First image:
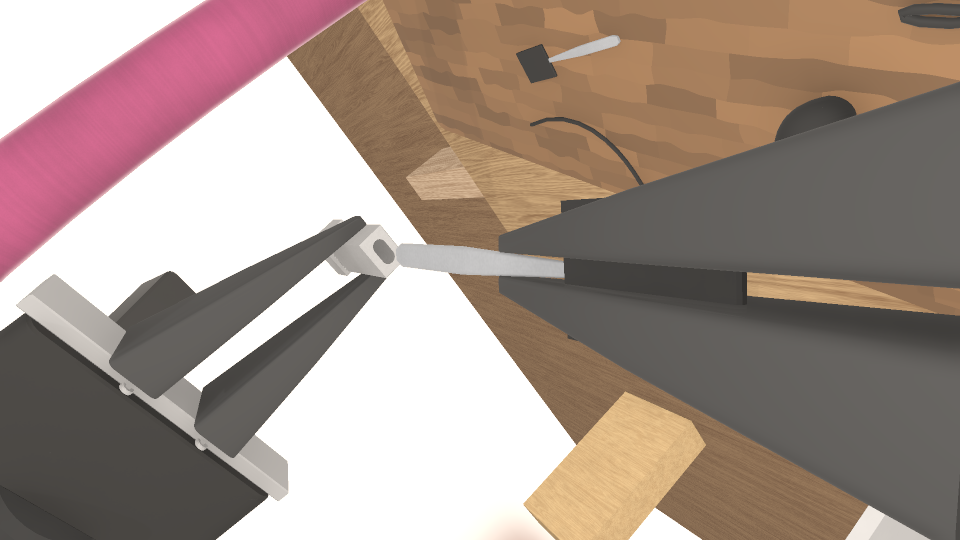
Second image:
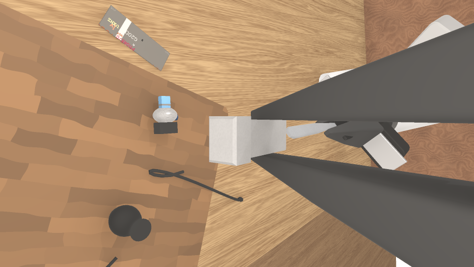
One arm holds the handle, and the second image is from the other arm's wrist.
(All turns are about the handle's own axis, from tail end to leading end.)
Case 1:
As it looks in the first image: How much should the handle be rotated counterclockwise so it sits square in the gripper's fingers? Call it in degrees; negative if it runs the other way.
-4
